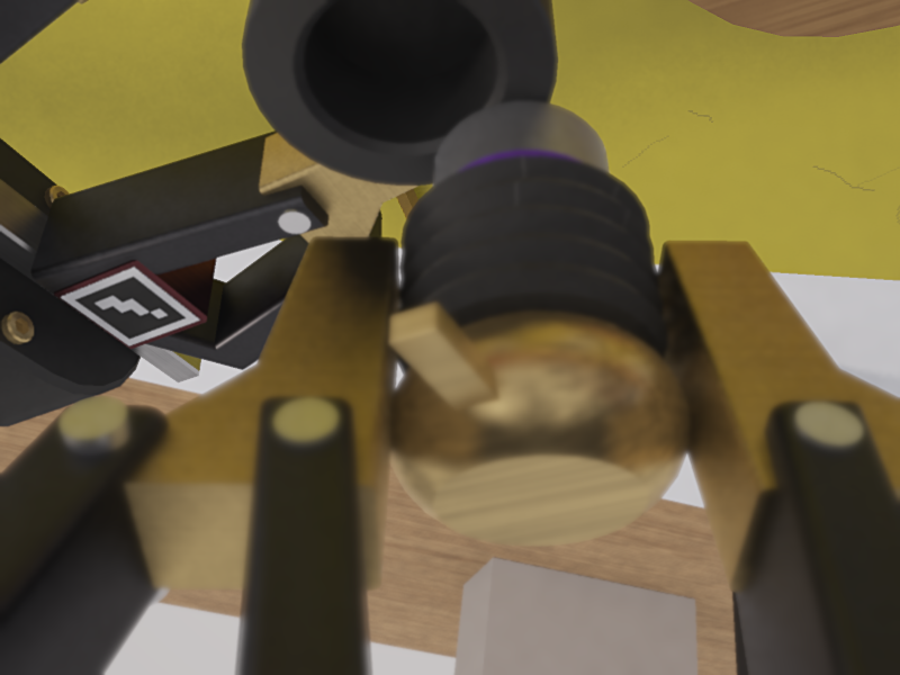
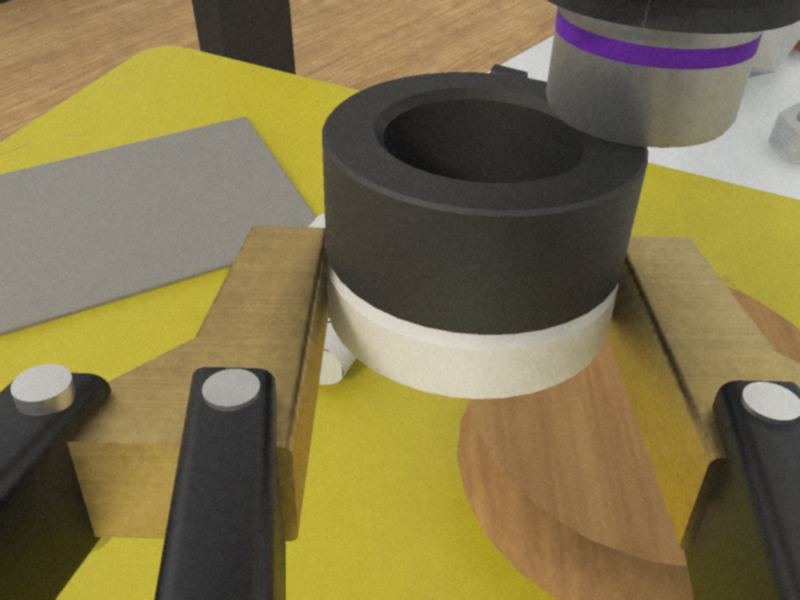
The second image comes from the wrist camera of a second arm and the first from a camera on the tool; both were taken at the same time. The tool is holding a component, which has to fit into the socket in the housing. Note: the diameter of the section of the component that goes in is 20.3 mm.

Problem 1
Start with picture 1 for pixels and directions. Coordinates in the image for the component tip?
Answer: (519, 165)
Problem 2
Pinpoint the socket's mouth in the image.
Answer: (400, 76)
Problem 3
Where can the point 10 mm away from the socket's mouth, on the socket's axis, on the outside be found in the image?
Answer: (397, 141)
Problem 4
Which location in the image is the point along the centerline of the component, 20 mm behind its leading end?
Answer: (527, 299)
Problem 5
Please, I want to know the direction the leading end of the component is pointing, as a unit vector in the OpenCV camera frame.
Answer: [0.00, -0.82, 0.57]
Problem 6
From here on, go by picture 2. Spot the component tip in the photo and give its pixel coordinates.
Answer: (637, 108)
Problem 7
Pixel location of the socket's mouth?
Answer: (483, 130)
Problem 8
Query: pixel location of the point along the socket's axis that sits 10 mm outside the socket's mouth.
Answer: (493, 33)
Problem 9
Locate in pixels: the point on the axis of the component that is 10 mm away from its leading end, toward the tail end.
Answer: (657, 16)
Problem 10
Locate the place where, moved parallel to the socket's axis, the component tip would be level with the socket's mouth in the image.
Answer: (637, 110)
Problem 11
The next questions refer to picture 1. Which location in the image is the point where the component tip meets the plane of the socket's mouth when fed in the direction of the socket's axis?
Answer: (519, 164)
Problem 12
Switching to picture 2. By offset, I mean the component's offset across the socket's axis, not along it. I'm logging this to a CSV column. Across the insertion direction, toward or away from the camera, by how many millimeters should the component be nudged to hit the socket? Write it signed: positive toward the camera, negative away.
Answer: 10.0
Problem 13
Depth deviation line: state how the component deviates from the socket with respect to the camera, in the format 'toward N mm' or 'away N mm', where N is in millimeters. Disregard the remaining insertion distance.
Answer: away 10.0 mm
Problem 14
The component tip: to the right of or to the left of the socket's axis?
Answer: Right
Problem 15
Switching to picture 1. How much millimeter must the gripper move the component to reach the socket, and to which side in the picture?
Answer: 13.2 mm to the left
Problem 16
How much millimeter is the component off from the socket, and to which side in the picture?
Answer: 13.2 mm to the right
